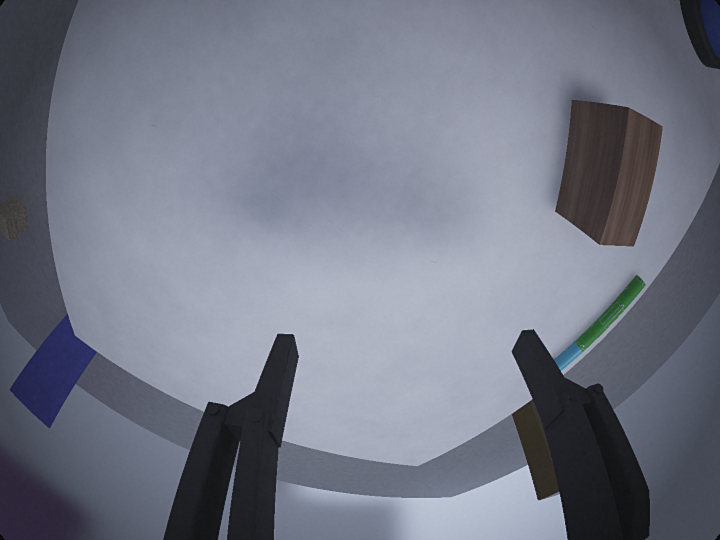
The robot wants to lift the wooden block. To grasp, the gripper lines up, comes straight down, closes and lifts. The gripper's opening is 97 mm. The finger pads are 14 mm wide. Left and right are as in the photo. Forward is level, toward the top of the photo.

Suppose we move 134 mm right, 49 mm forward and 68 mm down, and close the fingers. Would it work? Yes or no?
Yes

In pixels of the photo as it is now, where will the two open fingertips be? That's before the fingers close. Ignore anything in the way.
[538, 194] and [626, 211]

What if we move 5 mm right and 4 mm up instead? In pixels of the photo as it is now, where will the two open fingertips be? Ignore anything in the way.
[306, 353] and [527, 346]

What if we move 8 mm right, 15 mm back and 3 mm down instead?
[320, 363] and [517, 355]

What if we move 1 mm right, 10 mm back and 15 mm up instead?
[298, 390] and [522, 380]

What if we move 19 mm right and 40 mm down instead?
[346, 290] and [516, 289]

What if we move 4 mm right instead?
[305, 346] and [522, 340]

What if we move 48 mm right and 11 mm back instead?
[409, 363] and [577, 346]
